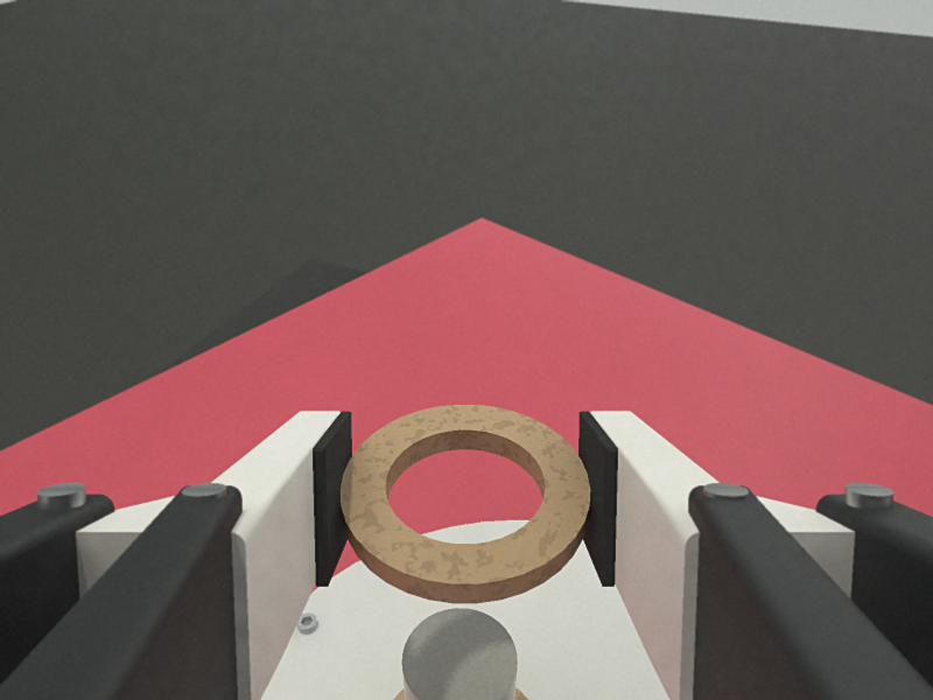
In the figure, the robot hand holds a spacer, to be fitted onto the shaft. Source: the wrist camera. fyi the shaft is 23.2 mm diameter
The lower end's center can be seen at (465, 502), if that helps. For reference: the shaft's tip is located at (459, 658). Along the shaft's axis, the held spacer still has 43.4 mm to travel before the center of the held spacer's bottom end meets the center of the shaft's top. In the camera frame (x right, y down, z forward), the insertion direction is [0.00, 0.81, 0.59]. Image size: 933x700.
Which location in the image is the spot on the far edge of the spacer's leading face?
(464, 423)
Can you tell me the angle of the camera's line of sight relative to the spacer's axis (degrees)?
44°
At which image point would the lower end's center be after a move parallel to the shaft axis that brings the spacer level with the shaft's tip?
(465, 649)
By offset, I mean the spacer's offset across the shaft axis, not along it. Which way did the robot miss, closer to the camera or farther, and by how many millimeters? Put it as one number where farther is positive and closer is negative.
+2.0 mm
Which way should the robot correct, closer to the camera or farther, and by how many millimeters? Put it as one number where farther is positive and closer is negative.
-2.0 mm
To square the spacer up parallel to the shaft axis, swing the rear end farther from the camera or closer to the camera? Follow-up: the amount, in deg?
closer, 2°
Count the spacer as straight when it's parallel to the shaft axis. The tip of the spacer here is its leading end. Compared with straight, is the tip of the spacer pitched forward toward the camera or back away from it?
The tip is pitched forward toward the camera.
